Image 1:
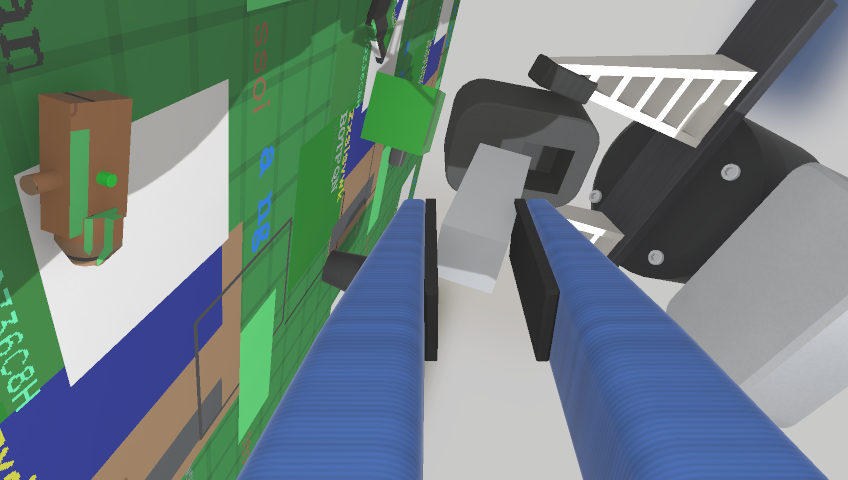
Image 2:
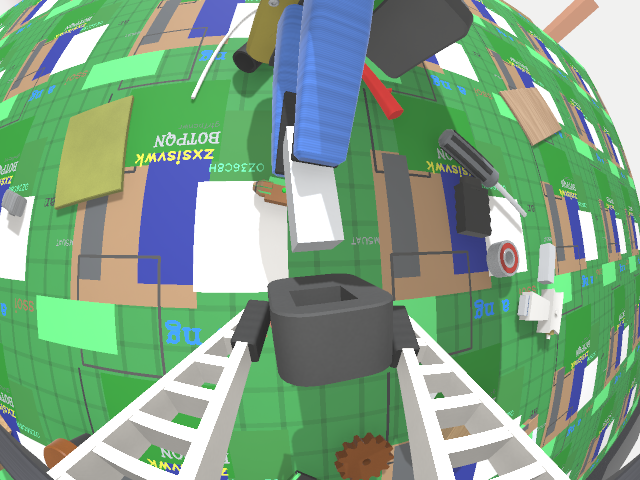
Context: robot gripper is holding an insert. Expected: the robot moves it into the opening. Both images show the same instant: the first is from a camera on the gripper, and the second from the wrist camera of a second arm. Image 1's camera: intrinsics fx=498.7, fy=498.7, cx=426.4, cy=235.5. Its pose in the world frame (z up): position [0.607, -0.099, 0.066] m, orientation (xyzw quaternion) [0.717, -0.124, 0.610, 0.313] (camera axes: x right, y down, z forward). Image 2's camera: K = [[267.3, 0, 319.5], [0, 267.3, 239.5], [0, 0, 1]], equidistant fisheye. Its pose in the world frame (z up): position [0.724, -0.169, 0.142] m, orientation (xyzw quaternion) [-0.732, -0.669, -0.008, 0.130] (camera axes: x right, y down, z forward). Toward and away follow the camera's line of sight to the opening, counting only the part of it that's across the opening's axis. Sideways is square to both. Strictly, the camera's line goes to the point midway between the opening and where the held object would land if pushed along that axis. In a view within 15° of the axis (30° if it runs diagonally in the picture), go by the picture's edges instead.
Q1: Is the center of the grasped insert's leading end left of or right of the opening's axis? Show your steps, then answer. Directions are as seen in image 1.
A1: Tip at [499, 172], opening at [541, 169]
Gap along the axis ≈ 10.0 mm
Pushed straight in, it lands at [494, 152]
Its miss has a component of 40.5 px left
Scale that way ≈ 3.99 px/mm
Offset = 40.5 / 3.99 = 10.2 mm
=> Left
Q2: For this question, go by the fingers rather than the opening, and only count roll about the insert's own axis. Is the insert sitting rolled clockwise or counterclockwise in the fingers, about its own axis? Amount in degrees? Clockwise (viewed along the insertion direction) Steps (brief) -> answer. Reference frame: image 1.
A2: Across its tip, its midline runs from [474, 165] to [524, 179]
Square in the fingers, that would run from [474, 169] to [524, 175]
So it's rolled about 10° clockwise
=> Clockwise, 10°
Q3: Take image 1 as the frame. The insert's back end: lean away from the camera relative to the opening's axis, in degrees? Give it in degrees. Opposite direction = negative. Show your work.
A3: Tip at [499, 172]
30 mm back along its center line: [473, 243]
If it were straight, that would be at [516, 253]
The difference has a component of 16.9 px toward the camera
At about 4.07 px/mm, that's 16.9 / 4.07 = 4.2 mm
Its back end leans asin(4.2 / 30) = 8° that way, so its tip points away from the camera
=> -8
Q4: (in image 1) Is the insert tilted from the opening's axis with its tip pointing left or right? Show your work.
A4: Tip at [499, 172]
30 mm back along its center line: [473, 243]
If it were straight, that would be at [516, 253]
The difference has a component of 38.2 px left
At about 5.28 px/mm, that's 38.2 / 5.28 = 7.2 mm
Its back end leans asin(7.2 / 30) = 14° that way, so its tip points right
=> Right
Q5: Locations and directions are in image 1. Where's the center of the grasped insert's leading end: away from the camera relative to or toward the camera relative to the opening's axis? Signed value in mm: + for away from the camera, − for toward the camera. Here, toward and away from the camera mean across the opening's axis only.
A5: -8.9
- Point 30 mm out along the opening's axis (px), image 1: [566, 241]
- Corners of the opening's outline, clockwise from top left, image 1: [524, 142], [575, 151], [557, 194], [509, 186]
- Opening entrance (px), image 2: [320, 294]
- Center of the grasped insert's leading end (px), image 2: [316, 246]
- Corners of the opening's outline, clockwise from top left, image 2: [288, 291], [340, 285], [358, 298], [296, 306]
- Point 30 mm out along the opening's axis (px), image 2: [313, 163]
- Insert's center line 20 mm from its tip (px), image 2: [308, 180]
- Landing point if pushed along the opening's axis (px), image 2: [318, 282]
